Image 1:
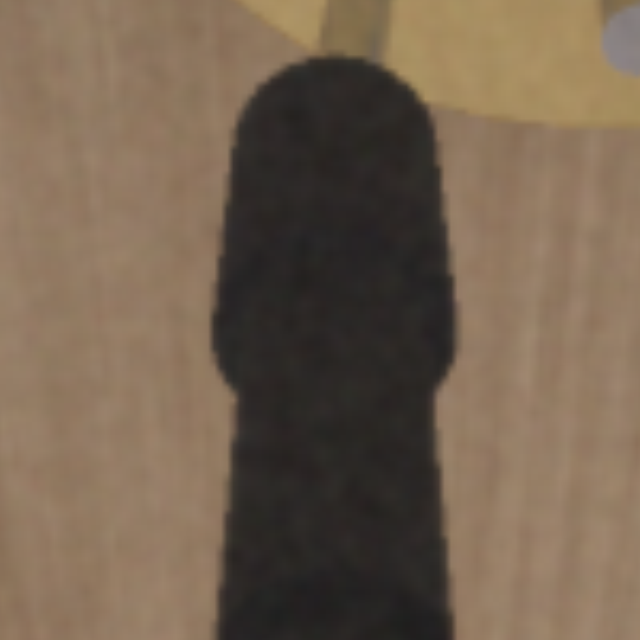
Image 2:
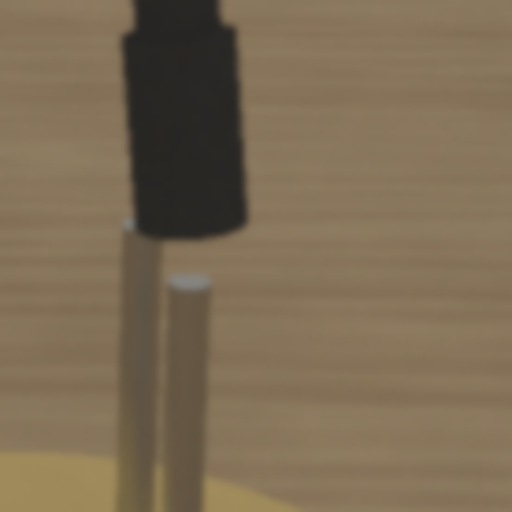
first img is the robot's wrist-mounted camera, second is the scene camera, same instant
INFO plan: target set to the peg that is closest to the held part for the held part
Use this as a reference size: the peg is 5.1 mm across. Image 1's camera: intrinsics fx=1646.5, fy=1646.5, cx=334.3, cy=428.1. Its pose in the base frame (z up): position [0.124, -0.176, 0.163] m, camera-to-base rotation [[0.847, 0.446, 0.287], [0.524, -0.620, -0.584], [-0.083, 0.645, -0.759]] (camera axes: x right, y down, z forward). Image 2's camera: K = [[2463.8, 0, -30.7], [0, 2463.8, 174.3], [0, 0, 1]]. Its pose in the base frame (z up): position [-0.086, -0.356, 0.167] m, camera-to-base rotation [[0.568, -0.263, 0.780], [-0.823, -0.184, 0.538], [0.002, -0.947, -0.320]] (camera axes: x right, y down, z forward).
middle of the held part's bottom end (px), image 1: [334, 150]
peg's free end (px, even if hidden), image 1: [345, 98]
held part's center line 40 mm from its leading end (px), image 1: [334, 546]
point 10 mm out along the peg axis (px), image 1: [332, 177]
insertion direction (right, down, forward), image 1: [0.08, -0.65, 0.76]
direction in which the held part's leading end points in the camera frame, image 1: [0.00, -0.57, 0.82]
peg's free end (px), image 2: [189, 281]
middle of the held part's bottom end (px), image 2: [191, 226]
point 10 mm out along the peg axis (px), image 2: [192, 199]
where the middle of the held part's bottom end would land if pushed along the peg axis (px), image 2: [189, 281]
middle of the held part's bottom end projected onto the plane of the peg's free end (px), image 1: [343, 98]

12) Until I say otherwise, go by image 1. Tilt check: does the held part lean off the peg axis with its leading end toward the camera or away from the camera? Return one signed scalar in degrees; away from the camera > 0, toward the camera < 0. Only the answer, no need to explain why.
6

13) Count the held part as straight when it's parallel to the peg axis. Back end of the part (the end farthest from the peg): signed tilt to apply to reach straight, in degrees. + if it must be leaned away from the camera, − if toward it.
6°

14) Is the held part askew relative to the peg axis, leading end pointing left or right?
left

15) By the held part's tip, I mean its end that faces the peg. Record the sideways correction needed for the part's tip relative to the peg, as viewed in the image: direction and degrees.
Right, 4°

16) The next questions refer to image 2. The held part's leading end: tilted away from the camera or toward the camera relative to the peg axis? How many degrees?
toward, 4°

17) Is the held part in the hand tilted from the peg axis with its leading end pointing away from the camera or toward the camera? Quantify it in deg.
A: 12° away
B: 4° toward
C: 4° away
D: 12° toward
B

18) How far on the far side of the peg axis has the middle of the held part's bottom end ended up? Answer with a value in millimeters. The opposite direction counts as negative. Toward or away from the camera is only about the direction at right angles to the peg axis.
0
